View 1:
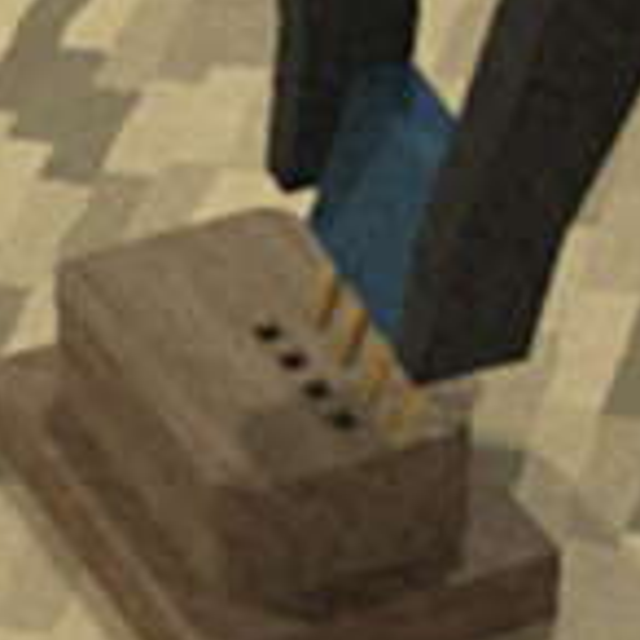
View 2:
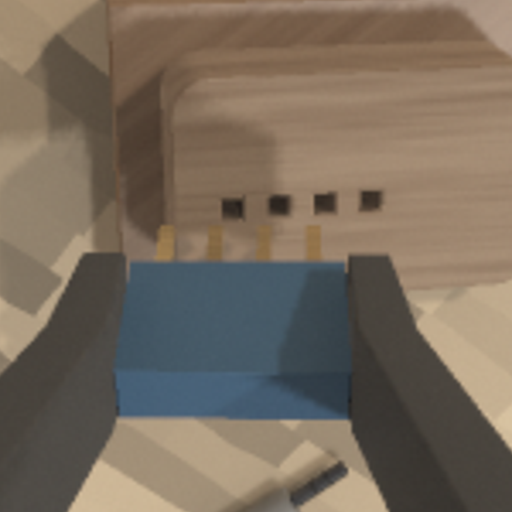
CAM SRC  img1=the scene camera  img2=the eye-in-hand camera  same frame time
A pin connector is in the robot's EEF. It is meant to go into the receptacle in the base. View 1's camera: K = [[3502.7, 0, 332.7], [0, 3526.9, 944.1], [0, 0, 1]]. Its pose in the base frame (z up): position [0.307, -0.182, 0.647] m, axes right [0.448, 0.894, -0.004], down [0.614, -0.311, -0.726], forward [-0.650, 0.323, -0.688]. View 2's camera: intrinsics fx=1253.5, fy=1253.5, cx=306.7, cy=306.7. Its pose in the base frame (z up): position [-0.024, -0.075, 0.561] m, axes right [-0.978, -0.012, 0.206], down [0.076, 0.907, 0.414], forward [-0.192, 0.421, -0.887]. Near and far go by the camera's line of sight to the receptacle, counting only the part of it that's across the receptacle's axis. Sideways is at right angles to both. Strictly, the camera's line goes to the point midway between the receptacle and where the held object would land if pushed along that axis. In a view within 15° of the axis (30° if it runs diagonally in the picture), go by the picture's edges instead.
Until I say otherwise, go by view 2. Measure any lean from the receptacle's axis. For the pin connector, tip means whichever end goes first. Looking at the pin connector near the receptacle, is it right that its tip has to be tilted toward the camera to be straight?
No
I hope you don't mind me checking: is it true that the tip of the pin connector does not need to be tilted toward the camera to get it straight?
Yes
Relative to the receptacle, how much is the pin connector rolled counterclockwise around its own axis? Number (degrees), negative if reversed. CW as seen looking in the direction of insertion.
1
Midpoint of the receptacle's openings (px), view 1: [307, 374]
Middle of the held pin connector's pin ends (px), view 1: [355, 381]
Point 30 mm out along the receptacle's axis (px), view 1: [305, 187]
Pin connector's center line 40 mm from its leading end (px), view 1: [444, 144]
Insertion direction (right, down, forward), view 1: [0.00, 0.73, 0.69]
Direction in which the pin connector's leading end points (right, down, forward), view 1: [-0.29, 0.66, 0.70]
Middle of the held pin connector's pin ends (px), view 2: [240, 231]
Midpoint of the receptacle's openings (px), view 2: [302, 206]
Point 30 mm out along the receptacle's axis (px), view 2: [342, 275]
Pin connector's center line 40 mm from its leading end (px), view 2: [233, 394]
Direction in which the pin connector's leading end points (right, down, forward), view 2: [-0.02, -0.62, 0.78]
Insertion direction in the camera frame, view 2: [-0.21, -0.41, 0.89]
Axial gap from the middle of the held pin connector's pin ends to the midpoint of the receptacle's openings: 5.3 mm
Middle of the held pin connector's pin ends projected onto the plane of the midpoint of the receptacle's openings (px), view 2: [235, 220]
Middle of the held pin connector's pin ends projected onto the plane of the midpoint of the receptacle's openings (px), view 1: [355, 413]
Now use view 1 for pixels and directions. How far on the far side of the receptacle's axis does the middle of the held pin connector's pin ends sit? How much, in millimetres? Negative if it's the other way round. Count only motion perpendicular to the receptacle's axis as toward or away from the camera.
-9.5
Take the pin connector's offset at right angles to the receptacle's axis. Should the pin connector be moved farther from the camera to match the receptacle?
Yes
